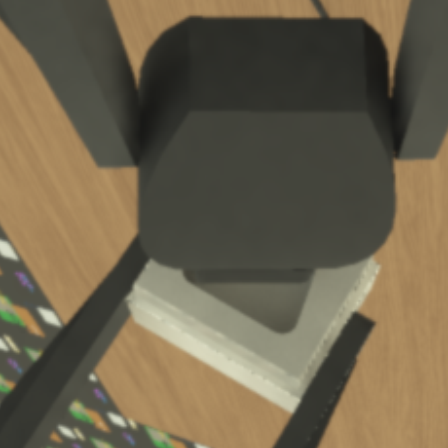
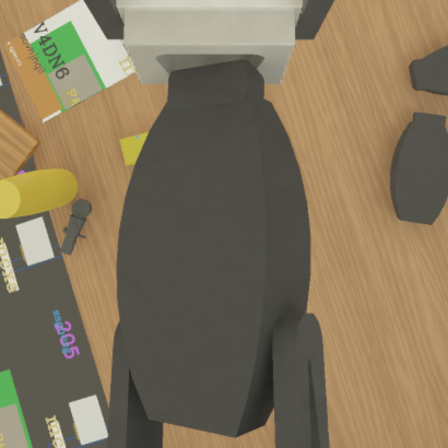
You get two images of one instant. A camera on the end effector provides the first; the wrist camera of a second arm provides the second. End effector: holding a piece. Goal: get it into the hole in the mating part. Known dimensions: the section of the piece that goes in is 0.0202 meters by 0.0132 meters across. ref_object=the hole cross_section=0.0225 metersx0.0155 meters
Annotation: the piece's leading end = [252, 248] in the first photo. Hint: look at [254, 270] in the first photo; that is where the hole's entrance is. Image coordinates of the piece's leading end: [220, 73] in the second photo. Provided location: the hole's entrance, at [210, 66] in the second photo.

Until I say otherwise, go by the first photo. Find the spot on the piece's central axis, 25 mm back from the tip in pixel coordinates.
[259, 200]
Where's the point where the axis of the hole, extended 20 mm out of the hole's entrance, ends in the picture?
[255, 233]
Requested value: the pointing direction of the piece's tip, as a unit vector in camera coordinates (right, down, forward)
[-0.08, 0.20, 0.98]
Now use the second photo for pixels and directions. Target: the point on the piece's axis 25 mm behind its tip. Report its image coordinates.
[216, 187]
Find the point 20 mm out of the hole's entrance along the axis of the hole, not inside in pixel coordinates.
[210, 158]
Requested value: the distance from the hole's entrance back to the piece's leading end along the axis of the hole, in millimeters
0.6
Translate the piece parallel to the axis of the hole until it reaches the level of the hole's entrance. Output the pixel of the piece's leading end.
[220, 71]
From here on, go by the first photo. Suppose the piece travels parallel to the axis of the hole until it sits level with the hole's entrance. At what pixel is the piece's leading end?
[252, 249]
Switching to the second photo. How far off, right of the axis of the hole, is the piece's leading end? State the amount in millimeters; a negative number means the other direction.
2.3
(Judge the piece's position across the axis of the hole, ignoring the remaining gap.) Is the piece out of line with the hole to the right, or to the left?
right
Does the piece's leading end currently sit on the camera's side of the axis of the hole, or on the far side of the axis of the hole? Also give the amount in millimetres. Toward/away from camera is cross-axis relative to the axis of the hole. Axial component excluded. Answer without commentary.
3.2 mm to the far side
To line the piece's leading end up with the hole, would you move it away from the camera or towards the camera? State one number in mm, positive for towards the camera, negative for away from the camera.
3.2
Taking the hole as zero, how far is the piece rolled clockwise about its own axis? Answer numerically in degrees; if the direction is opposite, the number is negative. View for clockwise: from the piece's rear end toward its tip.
-31.9
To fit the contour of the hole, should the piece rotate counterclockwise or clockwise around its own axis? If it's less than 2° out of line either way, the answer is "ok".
Clockwise
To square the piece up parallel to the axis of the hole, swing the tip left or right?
Left
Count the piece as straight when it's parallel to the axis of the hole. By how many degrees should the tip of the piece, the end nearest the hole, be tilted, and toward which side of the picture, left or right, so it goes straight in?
2.3° to the left
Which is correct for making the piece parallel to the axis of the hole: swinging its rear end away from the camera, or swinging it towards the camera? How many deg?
0.0°
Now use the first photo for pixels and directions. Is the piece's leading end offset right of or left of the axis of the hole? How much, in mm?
0.4 mm left
